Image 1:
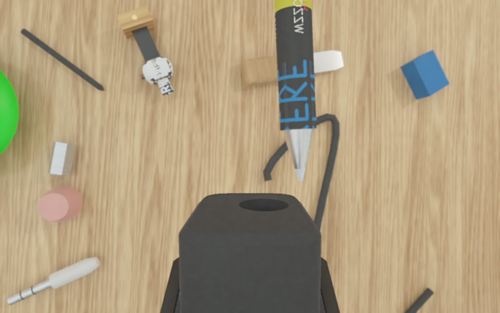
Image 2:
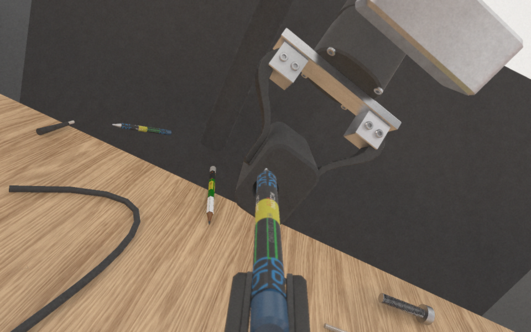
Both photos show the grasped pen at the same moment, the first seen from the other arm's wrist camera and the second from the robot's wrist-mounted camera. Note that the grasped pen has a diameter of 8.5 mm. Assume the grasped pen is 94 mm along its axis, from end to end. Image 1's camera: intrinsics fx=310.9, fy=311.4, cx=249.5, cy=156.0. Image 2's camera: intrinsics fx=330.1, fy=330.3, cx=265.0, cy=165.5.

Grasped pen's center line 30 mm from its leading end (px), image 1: [294, 52]
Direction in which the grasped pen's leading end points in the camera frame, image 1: [0.05, 1.00, 0.07]
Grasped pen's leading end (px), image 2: [266, 169]
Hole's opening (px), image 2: [265, 190]
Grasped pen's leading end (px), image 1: [300, 181]
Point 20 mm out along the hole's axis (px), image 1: [263, 132]
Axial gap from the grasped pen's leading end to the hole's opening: 8.7 mm
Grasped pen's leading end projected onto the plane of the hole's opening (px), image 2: [266, 163]
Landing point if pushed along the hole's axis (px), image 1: [299, 216]
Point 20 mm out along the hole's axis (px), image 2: [264, 207]
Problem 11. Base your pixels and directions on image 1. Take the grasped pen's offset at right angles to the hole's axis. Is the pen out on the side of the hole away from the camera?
No
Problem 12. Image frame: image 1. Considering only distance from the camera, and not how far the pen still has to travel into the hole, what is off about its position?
It is too close to the camera
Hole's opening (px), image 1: [263, 204]
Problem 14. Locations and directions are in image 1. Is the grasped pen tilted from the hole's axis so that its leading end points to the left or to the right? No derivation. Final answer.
Right
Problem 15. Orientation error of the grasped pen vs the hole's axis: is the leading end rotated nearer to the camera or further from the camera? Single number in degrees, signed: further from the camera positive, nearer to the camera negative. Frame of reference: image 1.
-1
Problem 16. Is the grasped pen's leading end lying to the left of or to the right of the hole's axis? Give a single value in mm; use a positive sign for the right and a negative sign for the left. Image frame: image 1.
9.3
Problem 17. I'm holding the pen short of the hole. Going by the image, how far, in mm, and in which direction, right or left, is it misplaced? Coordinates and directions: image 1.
9.3 mm, right
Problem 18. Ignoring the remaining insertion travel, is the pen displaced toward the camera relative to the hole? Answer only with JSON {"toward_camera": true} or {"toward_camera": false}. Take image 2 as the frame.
{"toward_camera": true}
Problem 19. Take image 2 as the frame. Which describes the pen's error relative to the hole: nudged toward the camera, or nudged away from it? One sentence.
It's nudged toward the camera.
